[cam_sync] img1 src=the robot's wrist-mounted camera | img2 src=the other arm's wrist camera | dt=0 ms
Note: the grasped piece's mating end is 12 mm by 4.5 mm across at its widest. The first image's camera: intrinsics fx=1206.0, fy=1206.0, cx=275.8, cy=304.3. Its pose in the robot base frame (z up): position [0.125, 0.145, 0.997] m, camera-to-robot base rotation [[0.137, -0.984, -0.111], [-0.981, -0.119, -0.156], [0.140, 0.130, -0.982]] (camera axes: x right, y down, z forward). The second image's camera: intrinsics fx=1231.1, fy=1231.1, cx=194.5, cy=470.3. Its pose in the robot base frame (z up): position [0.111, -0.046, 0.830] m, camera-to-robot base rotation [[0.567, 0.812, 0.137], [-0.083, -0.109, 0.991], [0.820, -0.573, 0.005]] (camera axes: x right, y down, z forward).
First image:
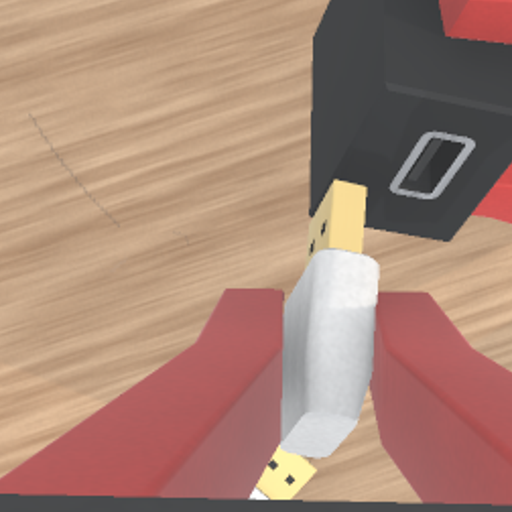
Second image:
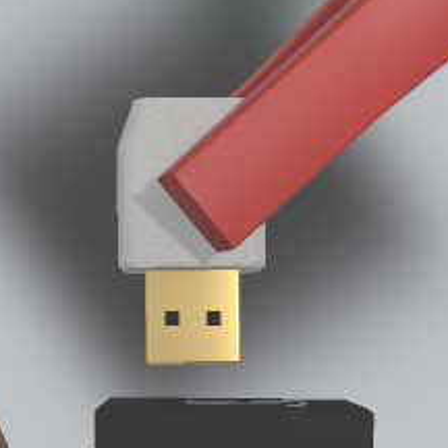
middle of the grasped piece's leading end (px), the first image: (337, 205)
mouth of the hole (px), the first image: (431, 166)
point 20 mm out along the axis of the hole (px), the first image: (436, 298)
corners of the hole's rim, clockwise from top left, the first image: (431, 136), (467, 143), (430, 194), (397, 188)
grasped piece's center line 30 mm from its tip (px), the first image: (319, 411)
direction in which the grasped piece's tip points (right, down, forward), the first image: [0.10, -0.88, 0.47]
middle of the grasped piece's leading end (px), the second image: (193, 364)
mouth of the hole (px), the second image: (246, 402)
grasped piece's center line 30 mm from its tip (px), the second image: (190, 128)
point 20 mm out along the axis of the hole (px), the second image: (249, 234)
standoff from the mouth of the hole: 4.4 mm
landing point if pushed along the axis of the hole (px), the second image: (192, 397)
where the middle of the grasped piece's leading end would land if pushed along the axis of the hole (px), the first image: (337, 178)

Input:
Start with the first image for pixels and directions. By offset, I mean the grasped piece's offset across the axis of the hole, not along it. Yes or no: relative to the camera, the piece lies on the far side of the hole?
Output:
Yes

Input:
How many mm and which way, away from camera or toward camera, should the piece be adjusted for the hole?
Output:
2.2 mm toward the camera.

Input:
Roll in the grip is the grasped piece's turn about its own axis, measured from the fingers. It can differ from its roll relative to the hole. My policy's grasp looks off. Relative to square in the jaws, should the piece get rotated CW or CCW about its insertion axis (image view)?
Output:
CCW

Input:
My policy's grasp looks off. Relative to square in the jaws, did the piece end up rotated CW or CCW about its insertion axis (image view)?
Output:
CW

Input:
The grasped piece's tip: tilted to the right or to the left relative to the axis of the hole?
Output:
right

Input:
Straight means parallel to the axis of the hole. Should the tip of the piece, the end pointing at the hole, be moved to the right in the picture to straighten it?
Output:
No

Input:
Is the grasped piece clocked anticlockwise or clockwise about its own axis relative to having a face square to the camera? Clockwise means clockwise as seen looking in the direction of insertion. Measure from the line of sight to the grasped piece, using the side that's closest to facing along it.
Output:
clockwise
